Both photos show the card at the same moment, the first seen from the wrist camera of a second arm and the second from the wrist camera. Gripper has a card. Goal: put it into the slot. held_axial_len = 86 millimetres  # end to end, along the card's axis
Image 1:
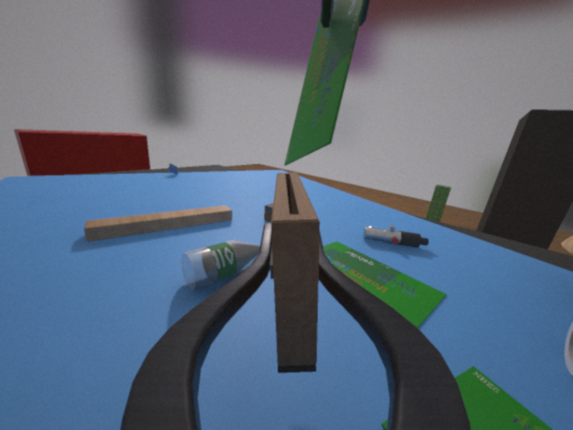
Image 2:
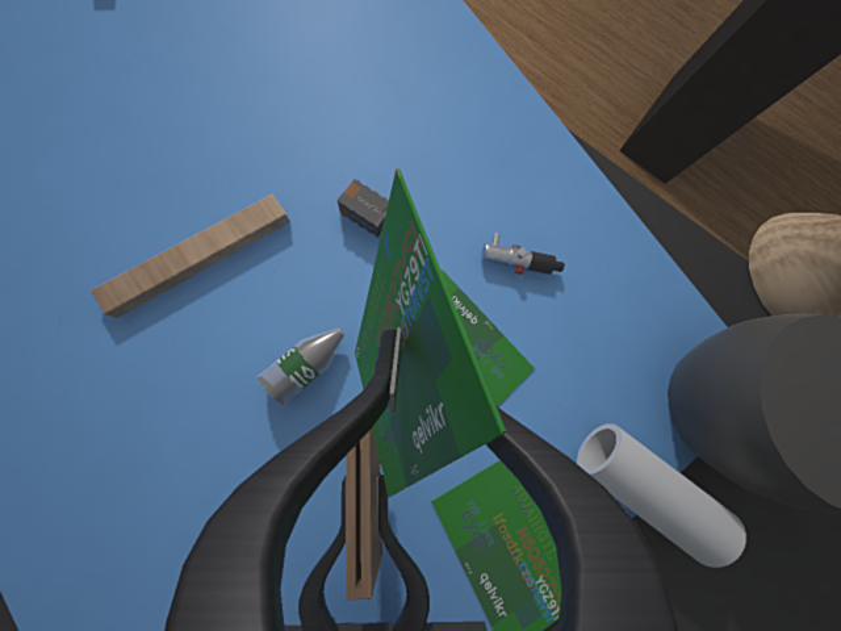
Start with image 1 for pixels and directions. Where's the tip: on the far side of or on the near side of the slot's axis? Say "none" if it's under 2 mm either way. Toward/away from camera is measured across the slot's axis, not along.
far side
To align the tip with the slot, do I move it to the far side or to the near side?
near side
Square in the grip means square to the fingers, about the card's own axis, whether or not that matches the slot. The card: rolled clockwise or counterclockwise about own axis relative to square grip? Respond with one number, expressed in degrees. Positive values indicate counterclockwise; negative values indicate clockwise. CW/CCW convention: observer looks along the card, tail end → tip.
18
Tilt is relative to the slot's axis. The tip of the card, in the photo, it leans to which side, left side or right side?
left
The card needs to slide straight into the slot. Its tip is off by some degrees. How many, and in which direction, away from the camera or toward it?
18 degrees, toward the camera.
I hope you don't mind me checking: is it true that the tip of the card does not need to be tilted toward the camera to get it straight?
Yes
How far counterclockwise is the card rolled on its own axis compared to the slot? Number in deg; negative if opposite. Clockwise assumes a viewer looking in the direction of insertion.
12
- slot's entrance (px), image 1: (289, 186)
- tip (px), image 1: (301, 157)
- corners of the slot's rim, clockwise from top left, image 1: (285, 173), (289, 173), (299, 213), (289, 213)
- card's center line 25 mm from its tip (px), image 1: (315, 98)
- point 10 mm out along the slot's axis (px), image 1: (289, 153)
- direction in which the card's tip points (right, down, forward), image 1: [-0.23, 0.97, 0.01]
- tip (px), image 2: (371, 418)
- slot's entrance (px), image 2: (358, 500)
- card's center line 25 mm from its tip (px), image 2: (382, 395)
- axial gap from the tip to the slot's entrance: 6 mm
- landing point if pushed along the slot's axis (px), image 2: (373, 417)
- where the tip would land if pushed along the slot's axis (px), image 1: (301, 172)
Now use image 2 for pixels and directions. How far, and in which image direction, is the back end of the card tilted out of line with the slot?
14° to the right
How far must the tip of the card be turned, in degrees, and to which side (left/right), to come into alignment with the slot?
14 degrees, right
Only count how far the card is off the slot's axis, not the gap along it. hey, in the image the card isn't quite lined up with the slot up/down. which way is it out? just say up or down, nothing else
up
